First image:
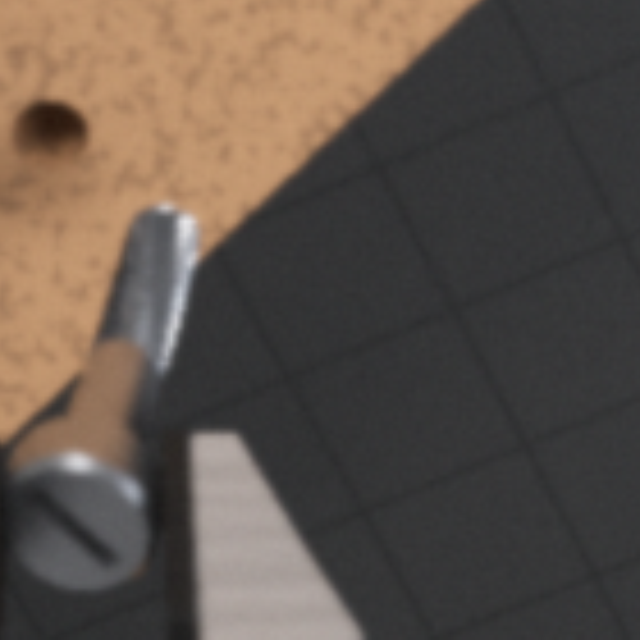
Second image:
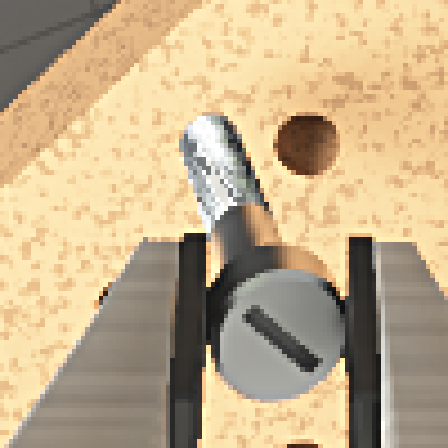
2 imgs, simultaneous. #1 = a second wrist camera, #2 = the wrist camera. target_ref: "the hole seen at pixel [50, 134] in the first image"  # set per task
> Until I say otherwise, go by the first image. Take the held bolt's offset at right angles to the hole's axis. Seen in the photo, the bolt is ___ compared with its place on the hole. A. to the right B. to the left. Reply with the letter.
A
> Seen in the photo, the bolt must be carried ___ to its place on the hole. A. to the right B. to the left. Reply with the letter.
B
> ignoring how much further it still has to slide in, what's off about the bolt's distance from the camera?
it's too far
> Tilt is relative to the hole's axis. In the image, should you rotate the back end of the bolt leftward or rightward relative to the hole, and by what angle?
Rightward, 11°
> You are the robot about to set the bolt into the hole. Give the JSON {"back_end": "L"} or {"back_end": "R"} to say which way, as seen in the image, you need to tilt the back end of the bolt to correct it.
{"back_end": "R"}
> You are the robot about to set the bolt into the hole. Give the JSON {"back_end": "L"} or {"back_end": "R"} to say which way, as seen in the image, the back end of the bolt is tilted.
{"back_end": "L"}
